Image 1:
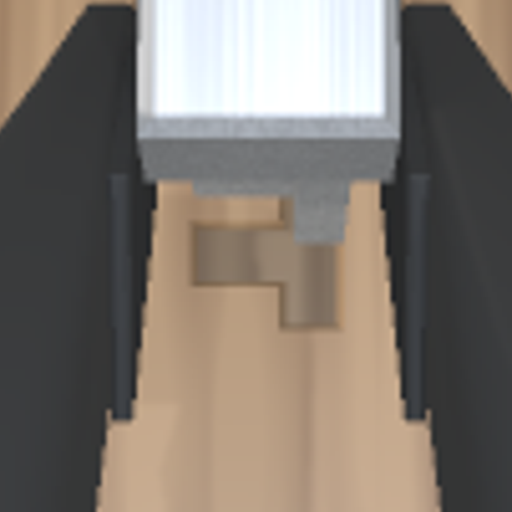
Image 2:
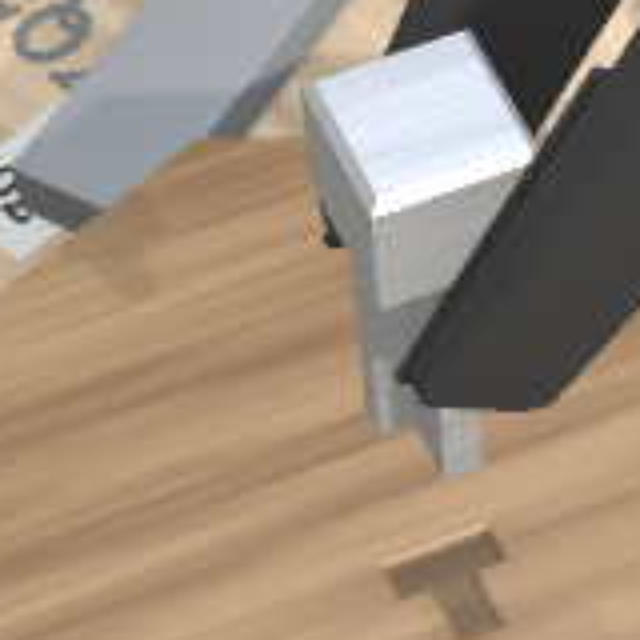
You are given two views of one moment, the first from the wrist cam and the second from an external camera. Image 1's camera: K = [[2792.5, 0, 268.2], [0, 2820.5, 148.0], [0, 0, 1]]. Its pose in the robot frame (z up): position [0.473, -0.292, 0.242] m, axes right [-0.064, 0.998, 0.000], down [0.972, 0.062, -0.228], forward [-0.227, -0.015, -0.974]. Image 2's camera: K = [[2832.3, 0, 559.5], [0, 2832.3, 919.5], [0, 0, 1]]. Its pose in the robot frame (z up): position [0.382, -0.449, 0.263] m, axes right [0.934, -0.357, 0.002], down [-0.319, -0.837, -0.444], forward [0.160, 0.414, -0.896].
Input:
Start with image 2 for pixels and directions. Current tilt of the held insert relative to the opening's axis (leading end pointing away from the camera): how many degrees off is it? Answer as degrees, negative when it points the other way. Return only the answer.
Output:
0.0
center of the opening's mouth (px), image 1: x=267, y=254
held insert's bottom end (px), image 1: x=268, y=170
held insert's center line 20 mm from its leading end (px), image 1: x=268, y=102
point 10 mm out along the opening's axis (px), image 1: x=267, y=229
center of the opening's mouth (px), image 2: x=457, y=587
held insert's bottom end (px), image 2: x=440, y=431
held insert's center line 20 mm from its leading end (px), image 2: x=431, y=295
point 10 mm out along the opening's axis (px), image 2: x=454, y=532
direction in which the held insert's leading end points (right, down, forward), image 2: [0.00, 0.44, 0.90]
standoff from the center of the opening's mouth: 27 mm
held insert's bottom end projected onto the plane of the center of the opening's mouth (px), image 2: x=449, y=590
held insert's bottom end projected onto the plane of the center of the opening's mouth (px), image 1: x=268, y=244
